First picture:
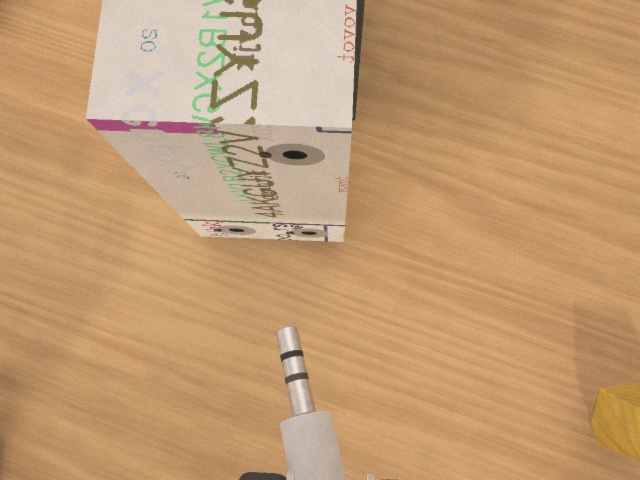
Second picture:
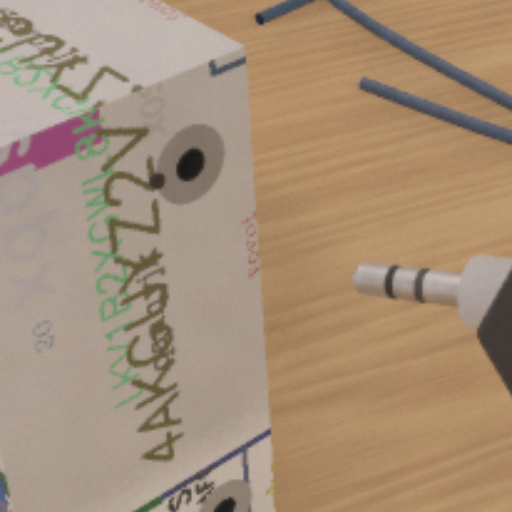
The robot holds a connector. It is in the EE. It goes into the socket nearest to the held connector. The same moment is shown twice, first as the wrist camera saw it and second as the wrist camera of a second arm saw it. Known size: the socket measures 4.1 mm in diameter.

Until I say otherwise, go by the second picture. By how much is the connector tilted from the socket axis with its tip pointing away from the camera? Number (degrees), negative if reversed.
-2
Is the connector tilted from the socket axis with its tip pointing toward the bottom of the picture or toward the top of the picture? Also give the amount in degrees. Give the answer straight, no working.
Down, 21°
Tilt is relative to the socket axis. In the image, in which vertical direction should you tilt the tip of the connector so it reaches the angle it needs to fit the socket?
Up
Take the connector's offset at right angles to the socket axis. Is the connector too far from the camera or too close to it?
Too far from the camera, by 1.0 mm.
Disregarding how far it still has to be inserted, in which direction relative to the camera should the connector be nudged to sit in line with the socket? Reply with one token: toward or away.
toward
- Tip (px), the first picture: (285, 327)
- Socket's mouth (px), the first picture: (294, 154)
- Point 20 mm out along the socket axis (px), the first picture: (287, 275)
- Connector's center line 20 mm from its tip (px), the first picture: (314, 461)
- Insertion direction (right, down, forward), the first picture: [0.05, -0.97, 0.22]
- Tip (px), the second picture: (359, 277)
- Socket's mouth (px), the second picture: (190, 164)
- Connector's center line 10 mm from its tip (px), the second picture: (441, 287)
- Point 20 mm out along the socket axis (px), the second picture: (307, 236)
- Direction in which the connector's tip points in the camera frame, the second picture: [-0.87, -0.13, 0.48]
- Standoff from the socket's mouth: 28.0 mm
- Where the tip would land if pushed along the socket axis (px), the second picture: (191, 174)
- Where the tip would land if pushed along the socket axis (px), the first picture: (295, 157)
